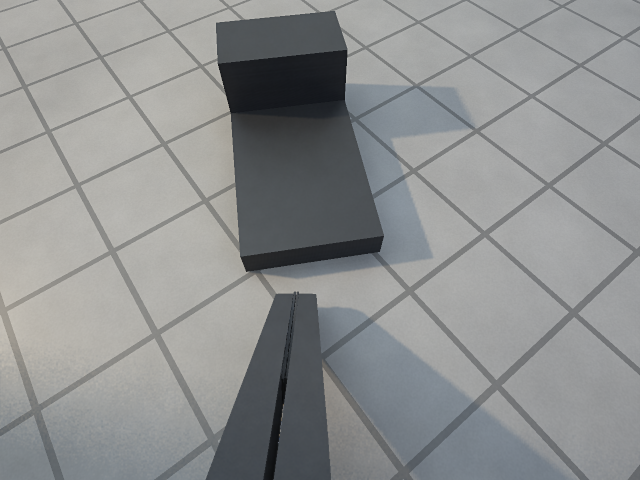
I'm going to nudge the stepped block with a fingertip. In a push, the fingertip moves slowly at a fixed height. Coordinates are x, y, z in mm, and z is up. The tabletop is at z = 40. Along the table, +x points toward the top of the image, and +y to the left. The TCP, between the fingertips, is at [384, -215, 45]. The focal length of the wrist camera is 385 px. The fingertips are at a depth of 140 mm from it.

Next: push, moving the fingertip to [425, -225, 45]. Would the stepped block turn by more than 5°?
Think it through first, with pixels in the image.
The push goes from [296, 302] to [323, 207].
In the image, it goes mostly up.
The center of mass is at [290, 120]. Projected to the push's height, it's at [292, 132].
The push's line passes right of the center of mass.
Pushing up, right of the center of mass, turns it counterclockwise.
Answer: Yes

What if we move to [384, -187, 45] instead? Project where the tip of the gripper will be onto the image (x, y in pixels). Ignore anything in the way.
[219, 302]

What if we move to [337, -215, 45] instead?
[291, 449]
